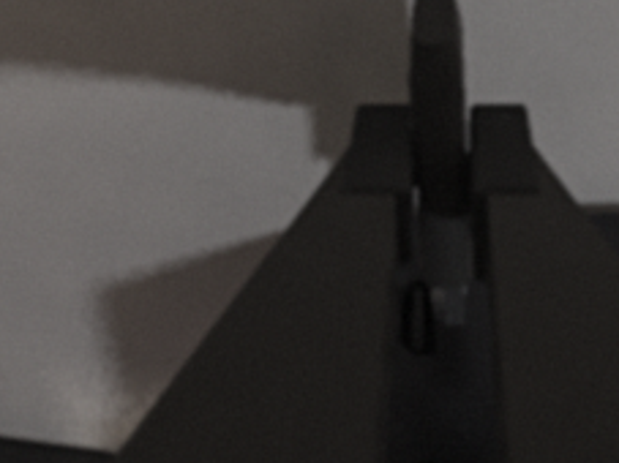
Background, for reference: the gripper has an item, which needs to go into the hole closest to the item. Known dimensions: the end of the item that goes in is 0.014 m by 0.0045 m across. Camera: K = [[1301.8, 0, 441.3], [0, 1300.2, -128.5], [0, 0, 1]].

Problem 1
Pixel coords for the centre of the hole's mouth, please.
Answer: (418, 314)
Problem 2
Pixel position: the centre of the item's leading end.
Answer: (449, 289)
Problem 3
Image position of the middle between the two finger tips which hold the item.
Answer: (441, 144)
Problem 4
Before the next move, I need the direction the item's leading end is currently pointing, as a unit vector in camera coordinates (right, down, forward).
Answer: [0.04, 0.89, 0.46]
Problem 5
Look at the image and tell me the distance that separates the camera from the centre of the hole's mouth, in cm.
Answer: 20.4 cm
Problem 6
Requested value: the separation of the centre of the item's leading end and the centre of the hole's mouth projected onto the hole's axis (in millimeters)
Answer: 6.9 mm
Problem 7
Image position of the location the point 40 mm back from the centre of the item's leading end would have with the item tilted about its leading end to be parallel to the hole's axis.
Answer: (443, 72)
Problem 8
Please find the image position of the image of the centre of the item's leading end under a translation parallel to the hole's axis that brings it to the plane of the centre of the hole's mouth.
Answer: (450, 321)
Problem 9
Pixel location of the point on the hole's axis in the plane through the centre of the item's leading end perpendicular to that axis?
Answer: (416, 282)
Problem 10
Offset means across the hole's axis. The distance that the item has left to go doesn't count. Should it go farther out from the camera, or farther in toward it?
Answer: Farther out from the camera, 1.5 mm.
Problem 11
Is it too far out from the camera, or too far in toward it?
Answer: Too far in toward the camera, 1.5 mm.
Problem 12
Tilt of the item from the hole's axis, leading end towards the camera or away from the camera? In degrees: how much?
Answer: Towards, 3°
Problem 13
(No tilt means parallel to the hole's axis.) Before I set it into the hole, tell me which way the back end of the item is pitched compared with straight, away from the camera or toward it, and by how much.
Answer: Away from the camera by 3°
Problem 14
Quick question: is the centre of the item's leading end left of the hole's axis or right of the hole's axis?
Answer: Right
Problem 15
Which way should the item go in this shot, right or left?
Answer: It should go left.
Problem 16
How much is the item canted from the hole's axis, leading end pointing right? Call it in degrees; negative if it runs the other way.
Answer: 1
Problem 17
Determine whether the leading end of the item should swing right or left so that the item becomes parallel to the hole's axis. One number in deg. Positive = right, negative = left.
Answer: -1
